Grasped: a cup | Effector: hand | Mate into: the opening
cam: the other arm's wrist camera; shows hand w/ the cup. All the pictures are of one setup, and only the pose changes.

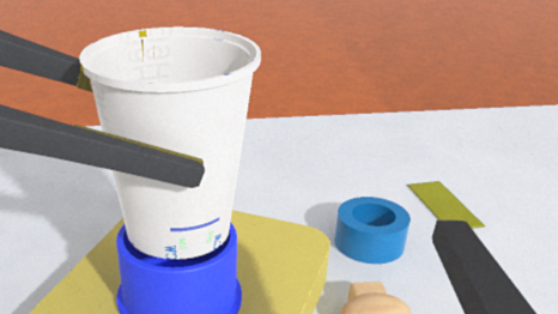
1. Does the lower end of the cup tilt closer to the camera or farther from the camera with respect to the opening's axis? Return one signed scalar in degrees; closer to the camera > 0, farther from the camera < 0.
0

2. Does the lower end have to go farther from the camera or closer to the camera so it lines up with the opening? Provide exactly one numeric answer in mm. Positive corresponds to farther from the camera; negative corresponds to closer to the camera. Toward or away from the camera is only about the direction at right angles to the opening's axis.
0

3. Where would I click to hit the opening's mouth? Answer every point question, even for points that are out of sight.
(176, 235)

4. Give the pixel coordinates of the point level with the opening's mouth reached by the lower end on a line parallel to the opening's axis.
(178, 235)

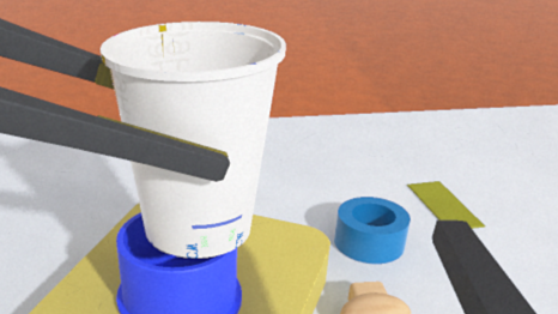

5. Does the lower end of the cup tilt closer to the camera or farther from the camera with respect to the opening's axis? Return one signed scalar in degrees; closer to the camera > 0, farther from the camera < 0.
2

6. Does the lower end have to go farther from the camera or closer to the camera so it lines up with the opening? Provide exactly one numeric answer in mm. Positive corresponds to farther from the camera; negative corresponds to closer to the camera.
4

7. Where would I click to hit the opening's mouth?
(176, 235)

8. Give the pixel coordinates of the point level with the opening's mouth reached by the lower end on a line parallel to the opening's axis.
(198, 241)

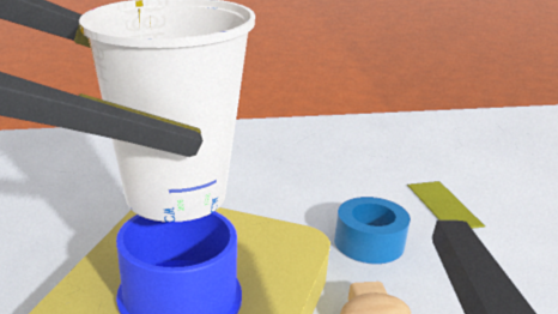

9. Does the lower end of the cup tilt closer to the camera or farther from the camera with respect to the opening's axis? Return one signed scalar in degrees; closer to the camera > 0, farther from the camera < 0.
2

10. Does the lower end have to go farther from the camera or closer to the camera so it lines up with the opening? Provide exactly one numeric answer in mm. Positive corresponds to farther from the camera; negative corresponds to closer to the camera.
-9

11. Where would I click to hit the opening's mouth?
(176, 235)

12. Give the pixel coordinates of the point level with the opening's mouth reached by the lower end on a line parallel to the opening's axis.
(176, 219)

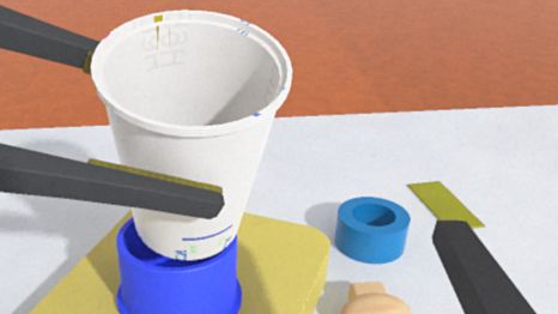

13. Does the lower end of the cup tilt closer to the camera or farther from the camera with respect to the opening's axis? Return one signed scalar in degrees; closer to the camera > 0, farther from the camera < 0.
-16

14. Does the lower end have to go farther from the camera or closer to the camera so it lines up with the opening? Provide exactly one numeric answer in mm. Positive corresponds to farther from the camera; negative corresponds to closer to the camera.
2

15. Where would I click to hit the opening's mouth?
(176, 235)

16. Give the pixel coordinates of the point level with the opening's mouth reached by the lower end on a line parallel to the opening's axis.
(187, 238)

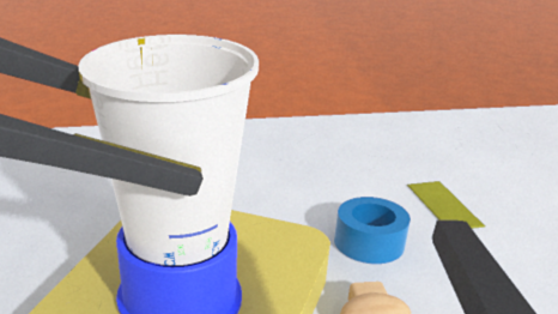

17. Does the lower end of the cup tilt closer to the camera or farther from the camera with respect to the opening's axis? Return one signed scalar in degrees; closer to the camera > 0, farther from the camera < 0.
0

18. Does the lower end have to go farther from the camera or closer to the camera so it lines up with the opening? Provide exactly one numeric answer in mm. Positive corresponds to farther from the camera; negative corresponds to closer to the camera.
0

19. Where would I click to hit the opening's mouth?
(176, 235)

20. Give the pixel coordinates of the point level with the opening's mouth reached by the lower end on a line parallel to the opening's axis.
(176, 235)
